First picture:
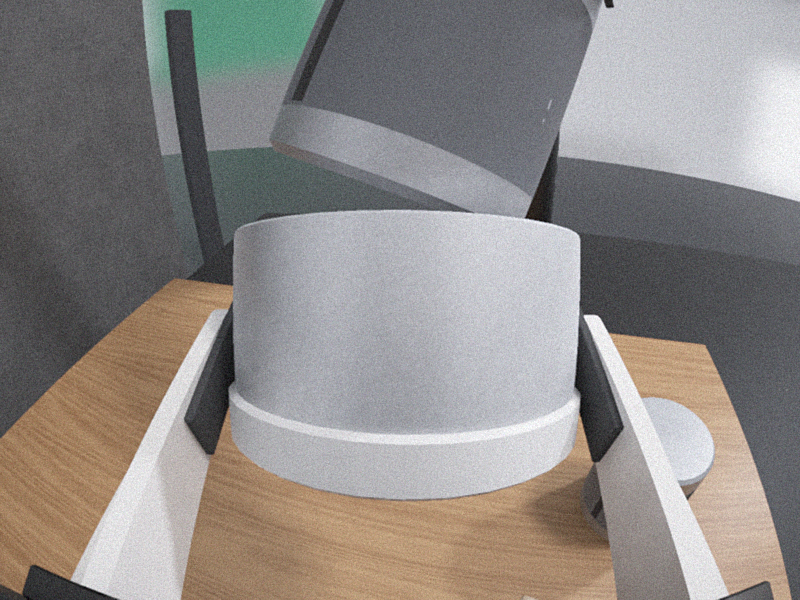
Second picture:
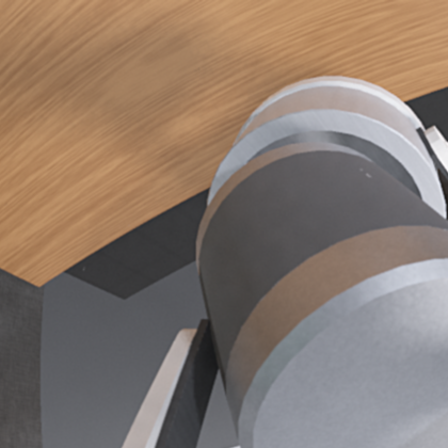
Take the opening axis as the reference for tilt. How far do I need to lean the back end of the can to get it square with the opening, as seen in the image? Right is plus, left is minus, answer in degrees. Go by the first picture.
-20.0°
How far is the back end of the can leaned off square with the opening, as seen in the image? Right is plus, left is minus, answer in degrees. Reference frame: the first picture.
20.0°
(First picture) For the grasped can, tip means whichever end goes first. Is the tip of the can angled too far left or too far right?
Too far left
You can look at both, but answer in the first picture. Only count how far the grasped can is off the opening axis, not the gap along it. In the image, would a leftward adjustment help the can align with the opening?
No
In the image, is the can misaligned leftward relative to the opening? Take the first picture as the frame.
Yes
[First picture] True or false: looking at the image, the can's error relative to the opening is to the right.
False
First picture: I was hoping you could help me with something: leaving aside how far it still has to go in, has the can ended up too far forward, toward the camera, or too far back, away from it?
back
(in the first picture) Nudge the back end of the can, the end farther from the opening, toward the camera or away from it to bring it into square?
Away from it
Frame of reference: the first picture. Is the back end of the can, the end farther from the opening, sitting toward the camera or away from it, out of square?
Toward the camera
